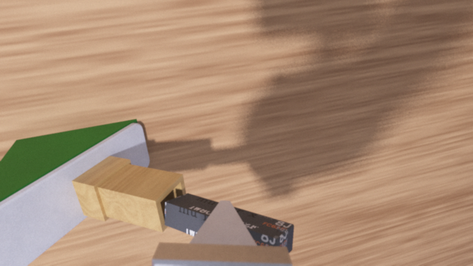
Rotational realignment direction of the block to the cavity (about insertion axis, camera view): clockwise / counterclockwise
counterclockwise

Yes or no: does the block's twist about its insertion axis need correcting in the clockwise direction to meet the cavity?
No

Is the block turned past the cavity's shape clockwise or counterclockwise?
clockwise

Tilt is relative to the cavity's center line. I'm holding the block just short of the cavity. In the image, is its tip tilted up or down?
Up

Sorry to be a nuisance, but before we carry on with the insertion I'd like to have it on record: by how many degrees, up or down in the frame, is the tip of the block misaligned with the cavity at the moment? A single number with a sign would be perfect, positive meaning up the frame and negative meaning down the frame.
+4°

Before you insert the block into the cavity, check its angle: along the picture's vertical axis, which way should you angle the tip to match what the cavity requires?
Down

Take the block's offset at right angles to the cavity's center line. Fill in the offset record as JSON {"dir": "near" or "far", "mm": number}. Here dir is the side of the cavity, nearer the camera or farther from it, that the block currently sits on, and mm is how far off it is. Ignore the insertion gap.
{"dir": "far", "mm": 2.1}

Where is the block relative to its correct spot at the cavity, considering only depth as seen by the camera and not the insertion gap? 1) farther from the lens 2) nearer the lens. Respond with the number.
1

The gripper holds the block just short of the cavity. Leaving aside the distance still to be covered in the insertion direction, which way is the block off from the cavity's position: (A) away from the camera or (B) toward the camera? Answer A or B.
A

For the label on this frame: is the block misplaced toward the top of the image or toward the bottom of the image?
Bottom

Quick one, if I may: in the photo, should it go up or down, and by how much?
Up, 2.7 mm

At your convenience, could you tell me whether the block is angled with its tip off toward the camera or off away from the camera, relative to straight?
Away

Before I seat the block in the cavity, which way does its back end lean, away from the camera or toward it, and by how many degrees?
Toward the camera, by 8 degrees.

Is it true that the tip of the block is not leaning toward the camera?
Yes
